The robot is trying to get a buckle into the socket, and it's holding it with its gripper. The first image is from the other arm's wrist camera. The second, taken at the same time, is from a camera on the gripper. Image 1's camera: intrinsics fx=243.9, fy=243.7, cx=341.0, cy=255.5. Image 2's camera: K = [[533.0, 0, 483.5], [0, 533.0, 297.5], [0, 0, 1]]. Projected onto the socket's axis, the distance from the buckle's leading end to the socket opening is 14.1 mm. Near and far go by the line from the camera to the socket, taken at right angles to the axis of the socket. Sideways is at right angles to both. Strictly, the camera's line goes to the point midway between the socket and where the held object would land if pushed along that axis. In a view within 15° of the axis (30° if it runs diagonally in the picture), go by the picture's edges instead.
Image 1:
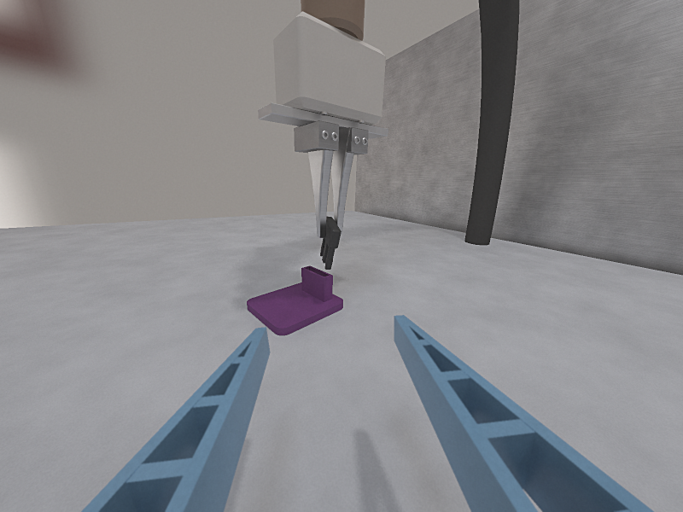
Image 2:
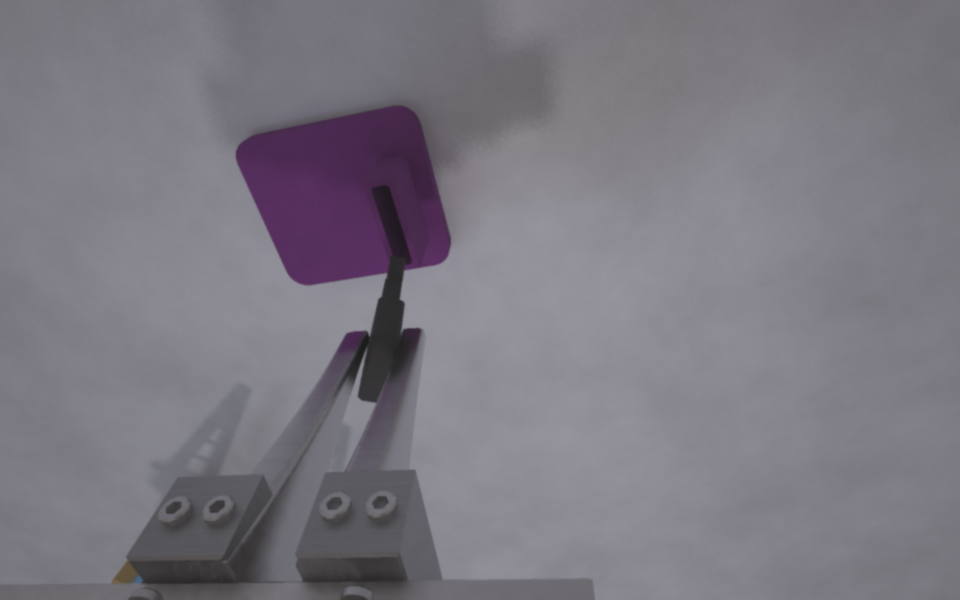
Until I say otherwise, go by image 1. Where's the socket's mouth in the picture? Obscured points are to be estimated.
(316, 271)

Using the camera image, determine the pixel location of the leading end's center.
(325, 261)

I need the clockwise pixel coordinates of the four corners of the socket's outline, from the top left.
(304, 268), (309, 266), (329, 275), (324, 276)

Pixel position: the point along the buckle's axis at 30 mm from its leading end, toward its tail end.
(331, 231)

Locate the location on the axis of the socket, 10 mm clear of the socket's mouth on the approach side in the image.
(316, 261)

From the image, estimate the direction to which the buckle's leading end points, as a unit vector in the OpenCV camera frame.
[-0.19, 0.88, 0.43]

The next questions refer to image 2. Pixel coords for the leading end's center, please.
(391, 284)

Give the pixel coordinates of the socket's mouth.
(392, 227)

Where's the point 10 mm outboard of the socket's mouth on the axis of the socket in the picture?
(386, 239)

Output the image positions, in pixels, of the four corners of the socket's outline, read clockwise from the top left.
(370, 187), (388, 184), (413, 263), (396, 266)

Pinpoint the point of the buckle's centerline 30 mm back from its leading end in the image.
(380, 352)

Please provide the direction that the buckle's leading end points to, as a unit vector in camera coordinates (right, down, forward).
[-0.01, -0.71, 0.71]

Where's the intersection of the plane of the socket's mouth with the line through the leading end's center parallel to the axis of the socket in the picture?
(398, 265)

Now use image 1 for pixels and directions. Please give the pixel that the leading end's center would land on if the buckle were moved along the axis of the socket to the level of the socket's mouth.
(325, 276)

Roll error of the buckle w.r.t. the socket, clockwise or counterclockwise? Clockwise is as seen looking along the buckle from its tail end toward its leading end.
Clockwise

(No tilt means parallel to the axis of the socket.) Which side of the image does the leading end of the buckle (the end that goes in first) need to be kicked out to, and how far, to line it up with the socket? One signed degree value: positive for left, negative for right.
-9°

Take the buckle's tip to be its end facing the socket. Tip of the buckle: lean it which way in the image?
Right

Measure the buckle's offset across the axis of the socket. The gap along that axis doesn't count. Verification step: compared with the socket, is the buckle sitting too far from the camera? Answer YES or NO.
NO

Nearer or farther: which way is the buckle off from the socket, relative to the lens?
Nearer

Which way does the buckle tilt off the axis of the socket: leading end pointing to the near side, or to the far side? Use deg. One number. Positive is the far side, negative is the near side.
10

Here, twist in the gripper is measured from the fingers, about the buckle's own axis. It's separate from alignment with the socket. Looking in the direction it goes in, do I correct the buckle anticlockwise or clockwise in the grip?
anticlockwise

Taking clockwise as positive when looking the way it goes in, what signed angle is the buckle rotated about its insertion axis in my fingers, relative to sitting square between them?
23°
